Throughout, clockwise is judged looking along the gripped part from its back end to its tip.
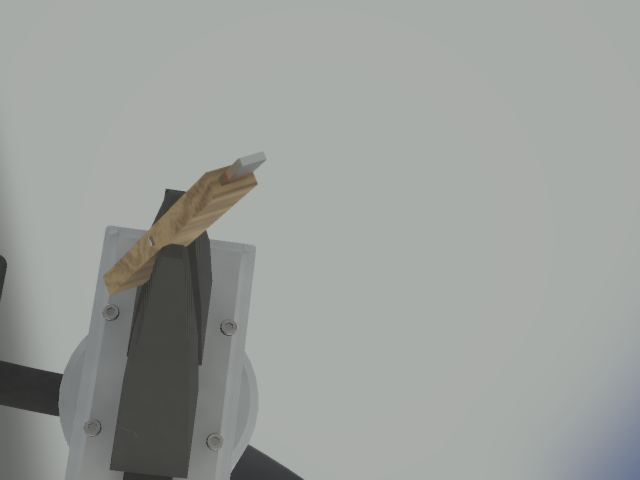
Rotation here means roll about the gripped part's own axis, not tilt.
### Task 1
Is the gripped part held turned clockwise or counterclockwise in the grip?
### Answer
clockwise
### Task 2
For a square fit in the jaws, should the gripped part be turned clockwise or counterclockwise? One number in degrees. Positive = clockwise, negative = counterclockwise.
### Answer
-31
